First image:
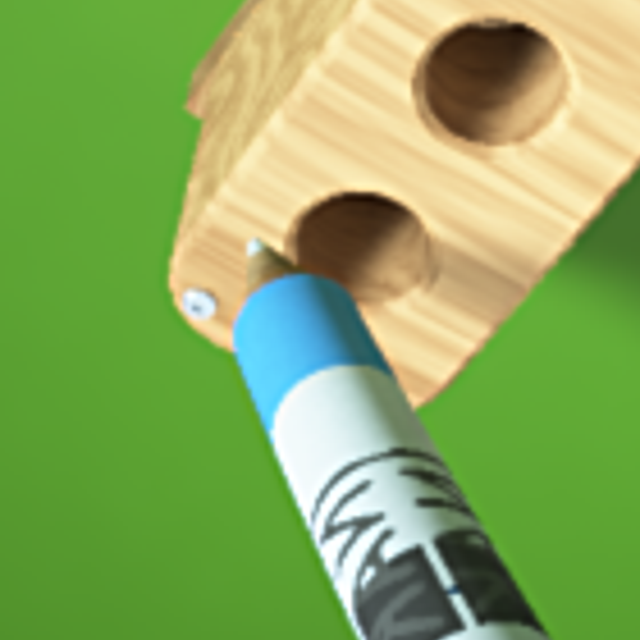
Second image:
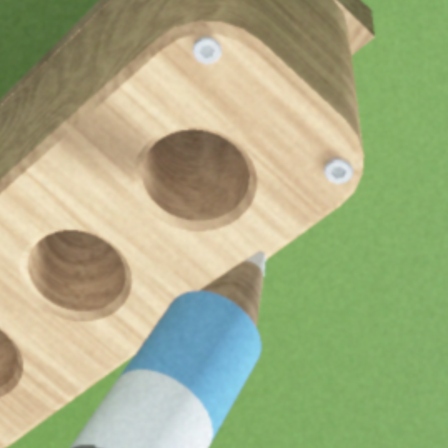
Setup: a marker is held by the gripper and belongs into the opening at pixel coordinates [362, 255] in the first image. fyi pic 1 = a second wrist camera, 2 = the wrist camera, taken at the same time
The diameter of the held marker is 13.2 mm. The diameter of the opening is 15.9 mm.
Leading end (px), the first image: (256, 242)
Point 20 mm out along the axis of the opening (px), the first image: (357, 367)
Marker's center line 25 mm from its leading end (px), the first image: (314, 367)
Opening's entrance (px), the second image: (194, 180)
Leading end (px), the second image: (261, 254)
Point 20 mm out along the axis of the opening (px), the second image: (183, 259)
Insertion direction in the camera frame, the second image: [0.21, -0.44, 0.87]
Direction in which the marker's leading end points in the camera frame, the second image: [0.51, -0.44, 0.74]
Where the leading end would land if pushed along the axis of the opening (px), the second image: (262, 229)
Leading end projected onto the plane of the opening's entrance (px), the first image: (261, 209)
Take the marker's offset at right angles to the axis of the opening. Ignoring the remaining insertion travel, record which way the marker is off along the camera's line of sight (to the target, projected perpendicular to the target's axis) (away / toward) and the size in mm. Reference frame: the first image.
Toward, 4 mm
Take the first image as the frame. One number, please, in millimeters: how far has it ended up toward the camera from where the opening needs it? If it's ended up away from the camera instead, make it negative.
+4 mm
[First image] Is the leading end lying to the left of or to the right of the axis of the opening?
Left
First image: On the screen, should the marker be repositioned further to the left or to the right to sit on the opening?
It should be repositioned further to the right.
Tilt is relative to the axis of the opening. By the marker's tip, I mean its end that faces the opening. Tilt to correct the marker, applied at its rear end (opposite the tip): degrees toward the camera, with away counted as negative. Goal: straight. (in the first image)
-8°
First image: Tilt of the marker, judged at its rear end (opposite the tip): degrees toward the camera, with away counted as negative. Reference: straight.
8°
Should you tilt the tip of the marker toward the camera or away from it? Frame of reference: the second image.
away
